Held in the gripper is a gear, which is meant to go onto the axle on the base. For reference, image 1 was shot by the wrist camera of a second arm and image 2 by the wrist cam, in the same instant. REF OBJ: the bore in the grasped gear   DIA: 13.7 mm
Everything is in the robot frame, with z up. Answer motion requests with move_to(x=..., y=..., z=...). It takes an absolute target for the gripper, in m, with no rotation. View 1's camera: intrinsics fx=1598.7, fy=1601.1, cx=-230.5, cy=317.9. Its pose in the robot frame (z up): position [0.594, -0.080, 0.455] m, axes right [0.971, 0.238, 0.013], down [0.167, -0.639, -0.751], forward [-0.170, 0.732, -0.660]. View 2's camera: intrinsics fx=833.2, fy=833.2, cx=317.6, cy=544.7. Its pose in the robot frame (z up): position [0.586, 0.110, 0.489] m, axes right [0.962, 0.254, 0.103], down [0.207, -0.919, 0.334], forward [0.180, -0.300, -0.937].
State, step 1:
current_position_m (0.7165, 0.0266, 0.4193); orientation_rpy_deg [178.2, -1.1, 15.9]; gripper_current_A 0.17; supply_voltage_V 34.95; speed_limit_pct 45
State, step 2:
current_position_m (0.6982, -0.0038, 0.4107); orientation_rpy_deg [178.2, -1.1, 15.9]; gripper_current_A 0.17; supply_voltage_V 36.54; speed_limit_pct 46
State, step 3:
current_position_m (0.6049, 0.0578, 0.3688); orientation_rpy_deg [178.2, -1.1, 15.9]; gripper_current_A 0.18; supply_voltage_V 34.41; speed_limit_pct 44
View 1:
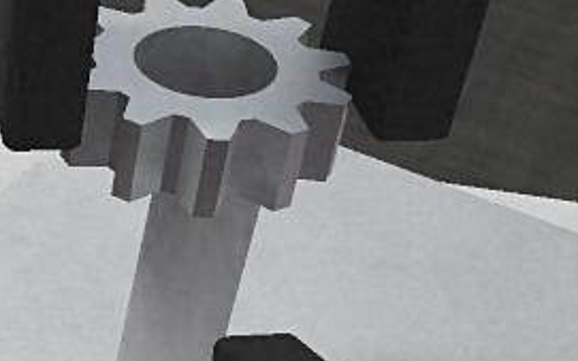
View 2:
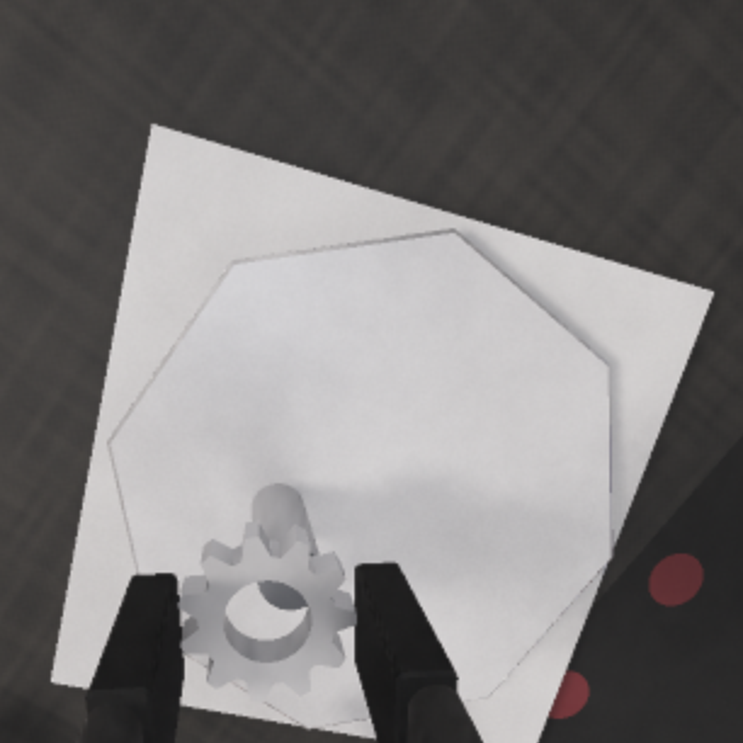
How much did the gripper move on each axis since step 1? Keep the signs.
(-0.1116, 0.0312, -0.0505)

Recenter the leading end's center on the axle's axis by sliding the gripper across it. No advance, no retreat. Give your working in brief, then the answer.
Now at (0.6049, 0.0578, 0.3688)
Move by (0.0033, 0.0043, 0.0000)
x: 0.6049 + 0.0033 = 0.6082
y: 0.0578 + 0.0043 = 0.0621
z: 0.3688 + 0.0000 = 0.3688
Answer: move_to(x=0.6082, y=0.0621, z=0.3688)
